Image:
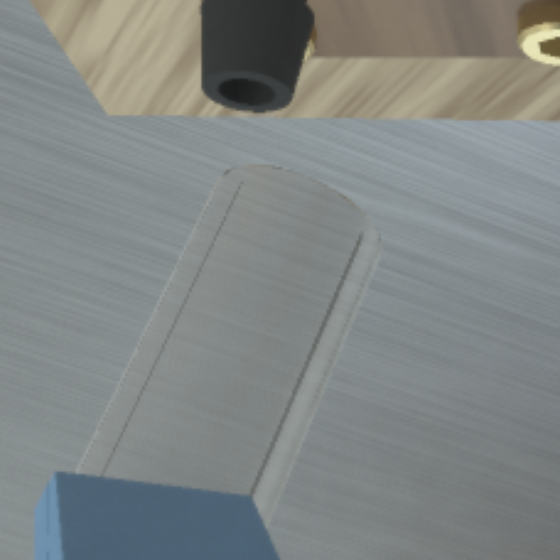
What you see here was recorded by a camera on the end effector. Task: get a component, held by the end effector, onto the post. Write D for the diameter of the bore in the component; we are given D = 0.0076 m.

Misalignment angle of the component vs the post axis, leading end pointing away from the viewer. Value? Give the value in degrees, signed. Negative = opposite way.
5
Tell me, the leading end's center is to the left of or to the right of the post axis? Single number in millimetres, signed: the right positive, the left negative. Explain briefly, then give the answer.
Leading end at (299, 214), post at (246, 92)
Gap along the axis ≈ 8.4 mm
Pushed straight on, it lands at (313, 87)
Its miss has a component of 65.5 px to the right
Scale that way ≈ 16.65 px/mm
Offset = 65.5 / 16.65 = 3.9 mm
=> 3.9
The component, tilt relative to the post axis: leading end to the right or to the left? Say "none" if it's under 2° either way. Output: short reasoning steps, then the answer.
Leading end at (299, 214)
10 mm back along its center line: (233, 359)
If it were straight, that would be at (280, 379)
The difference has a component of 49.2 px to the left
At about 18.48 px/mm, that's 49.2 / 18.48 = 2.7 mm
Its back end leans asin(2.7 / 10) = 16° that way, so its leading end points to the right
=> right
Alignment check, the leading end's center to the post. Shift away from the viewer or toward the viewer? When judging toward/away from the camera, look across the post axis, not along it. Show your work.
Leading end at (299, 214), post at (246, 92)
Gap along the axis ≈ 8.4 mm
Pushed straight on, it lands at (313, 87)
Its miss has a component of 13.5 px toward the viewer
Scale that way ≈ 7.27 px/mm
Offset = 13.5 / 7.27 = 1.9 mm
=> away
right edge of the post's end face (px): (292, 98)
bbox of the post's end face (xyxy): [201, 71, 292, 112]
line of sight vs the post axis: 64°
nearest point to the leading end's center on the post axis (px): (230, 216)
